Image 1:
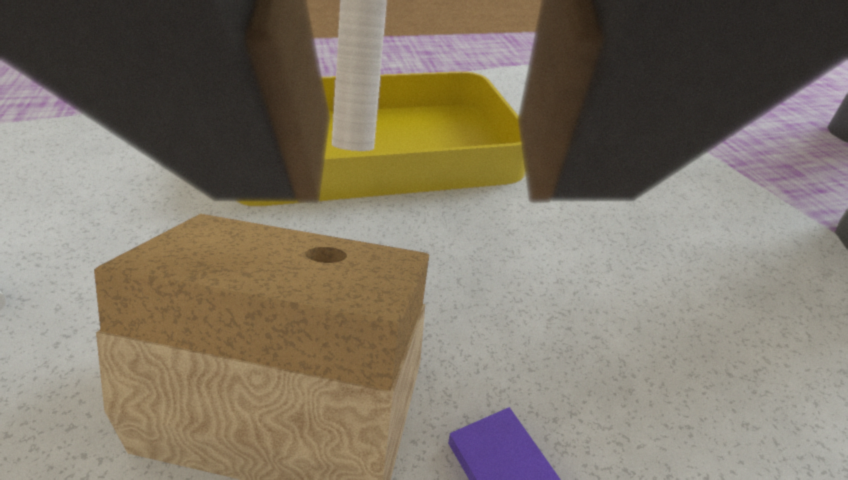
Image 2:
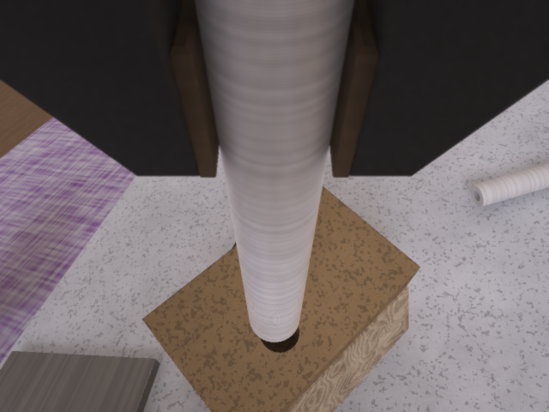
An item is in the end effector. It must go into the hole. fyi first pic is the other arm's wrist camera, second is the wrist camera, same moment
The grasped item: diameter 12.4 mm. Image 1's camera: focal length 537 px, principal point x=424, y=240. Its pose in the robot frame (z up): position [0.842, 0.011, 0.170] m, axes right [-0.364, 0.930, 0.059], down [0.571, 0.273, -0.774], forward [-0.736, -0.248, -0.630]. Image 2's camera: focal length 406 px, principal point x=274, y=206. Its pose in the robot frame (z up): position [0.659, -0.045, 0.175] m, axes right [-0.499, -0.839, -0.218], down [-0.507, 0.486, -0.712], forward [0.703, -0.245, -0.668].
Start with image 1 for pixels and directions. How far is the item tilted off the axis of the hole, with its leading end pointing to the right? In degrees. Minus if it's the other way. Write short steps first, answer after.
Leading end at x=353, y=146
30 mm back along its center line: x=360, y=39
If it were straight, that would be at x=360, y=39
The difference has a component of 0.0 px to the right
At about 3.63 px/mm, that's 0.0 / 3.63 = 0.0 mm
Its tail end leans asin(0.0 / 30) = 0° that way
Final answer: 0
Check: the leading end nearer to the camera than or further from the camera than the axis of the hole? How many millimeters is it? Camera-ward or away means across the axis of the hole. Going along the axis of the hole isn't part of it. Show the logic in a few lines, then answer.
Image 1: leading end at x=353, y=146, hole at x=326, y=254
Image 2: leading end at x=274, y=316, hole at x=279, y=331
Let g be the gap along the axis, d the offset away from image 1's camera, and s the offset to the right in image 1
s ≈ 5.9 mm
In image 1 it looks 32.8 mm out along the axis: 0.92 g + 0.39 d - 0.01 s = 32.8
In image 2 it looks -1.4 mm across the axis (right is positive): 0.88 d - 0.47 s = -1.4
Solving: g = 35.1 mm, d = 1.6 mm
Final answer: Further, 1.6 mm
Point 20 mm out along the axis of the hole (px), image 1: x=329, y=194
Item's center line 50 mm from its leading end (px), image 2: x=274, y=206
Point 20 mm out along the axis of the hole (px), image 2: x=280, y=312
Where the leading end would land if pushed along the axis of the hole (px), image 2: x=274, y=350
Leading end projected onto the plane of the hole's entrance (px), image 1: x=345, y=253
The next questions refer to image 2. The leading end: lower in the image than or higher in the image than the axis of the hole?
Lower
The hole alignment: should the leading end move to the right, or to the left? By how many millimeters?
Right, 1.7 mm
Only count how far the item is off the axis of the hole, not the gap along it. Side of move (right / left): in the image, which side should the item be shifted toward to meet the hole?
Right
